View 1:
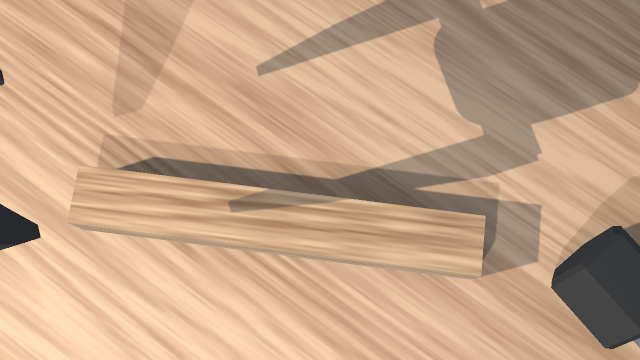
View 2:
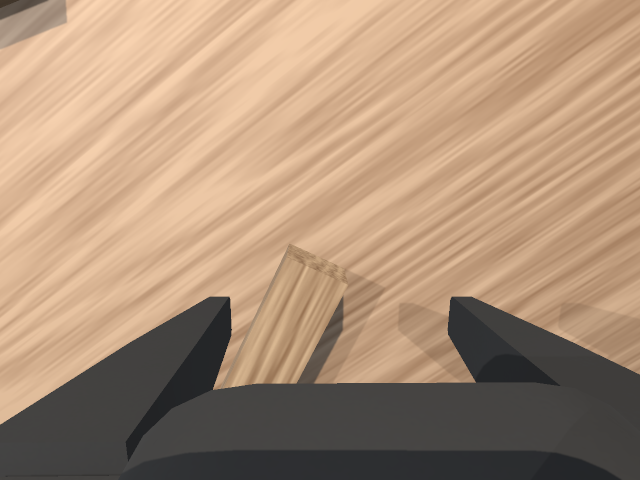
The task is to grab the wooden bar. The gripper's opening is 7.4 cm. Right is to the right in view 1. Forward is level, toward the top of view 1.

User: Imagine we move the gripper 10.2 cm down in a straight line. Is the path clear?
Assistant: No
